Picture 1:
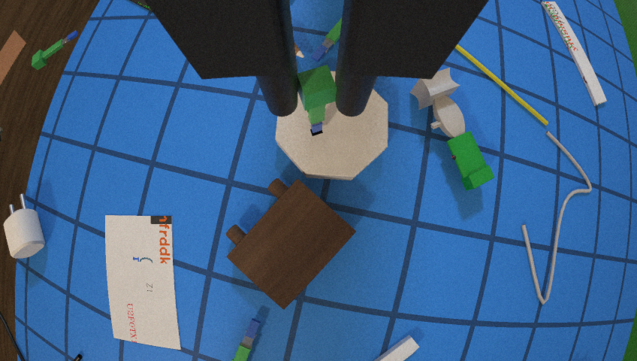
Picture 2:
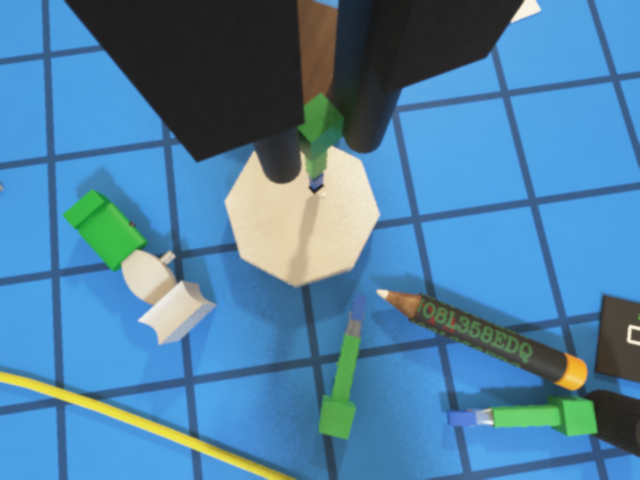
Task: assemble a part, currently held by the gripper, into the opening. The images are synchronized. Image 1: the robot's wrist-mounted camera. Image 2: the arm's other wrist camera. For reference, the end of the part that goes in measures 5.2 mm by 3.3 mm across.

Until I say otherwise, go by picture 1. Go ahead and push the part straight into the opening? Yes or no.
Yes. It's lined up and straight, so slide it straight in.
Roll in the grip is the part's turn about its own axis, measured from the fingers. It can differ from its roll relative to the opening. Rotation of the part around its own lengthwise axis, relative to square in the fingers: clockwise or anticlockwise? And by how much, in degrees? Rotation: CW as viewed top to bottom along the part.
19° anticlockwise
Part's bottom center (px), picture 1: (316, 129)
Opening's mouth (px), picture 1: (316, 131)
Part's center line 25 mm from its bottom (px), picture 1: (316, 112)
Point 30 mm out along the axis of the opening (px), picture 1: (316, 111)
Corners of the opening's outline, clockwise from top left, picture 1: (310, 129), (320, 126), (322, 132), (312, 136)
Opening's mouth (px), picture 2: (316, 186)
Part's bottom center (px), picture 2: (316, 183)
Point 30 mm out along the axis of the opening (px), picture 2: (316, 159)
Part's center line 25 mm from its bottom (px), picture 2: (316, 161)
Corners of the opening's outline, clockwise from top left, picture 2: (308, 187), (318, 178), (324, 185), (314, 194)
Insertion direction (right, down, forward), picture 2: [0.00, 0.17, 0.99]
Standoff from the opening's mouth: 3.8 mm
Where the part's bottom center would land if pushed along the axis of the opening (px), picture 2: (316, 186)
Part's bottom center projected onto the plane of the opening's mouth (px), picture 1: (316, 131)
